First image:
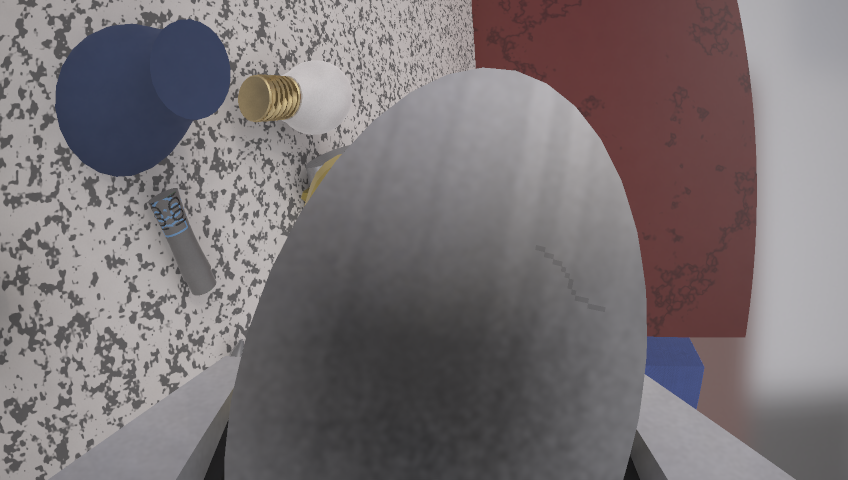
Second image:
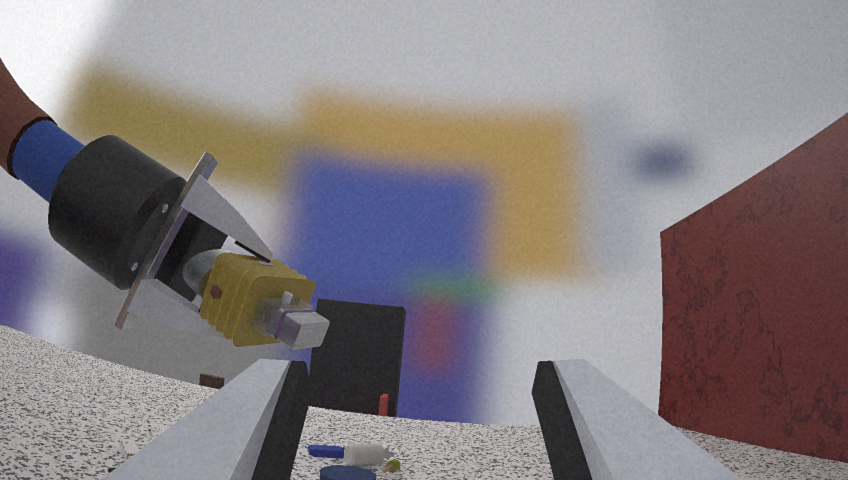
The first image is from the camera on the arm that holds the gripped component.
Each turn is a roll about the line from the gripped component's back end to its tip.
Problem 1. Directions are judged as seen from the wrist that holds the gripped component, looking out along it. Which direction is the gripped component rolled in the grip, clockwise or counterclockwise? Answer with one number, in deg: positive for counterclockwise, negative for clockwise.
-13
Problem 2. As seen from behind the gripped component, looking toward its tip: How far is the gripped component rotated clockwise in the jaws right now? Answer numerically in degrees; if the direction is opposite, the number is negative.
13
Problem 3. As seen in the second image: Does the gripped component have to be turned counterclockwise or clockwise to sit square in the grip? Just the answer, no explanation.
clockwise
